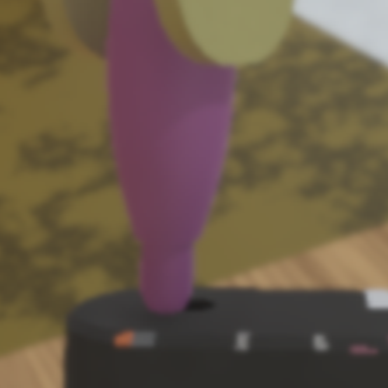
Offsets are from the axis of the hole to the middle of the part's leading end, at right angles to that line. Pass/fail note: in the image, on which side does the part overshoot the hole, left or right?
Left
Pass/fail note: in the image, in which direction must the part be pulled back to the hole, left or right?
Right
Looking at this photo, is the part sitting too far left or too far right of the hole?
It's sitting too far left.
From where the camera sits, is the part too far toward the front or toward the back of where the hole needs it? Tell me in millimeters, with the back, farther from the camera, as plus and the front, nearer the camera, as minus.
-3.9 mm
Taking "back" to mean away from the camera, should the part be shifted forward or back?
back
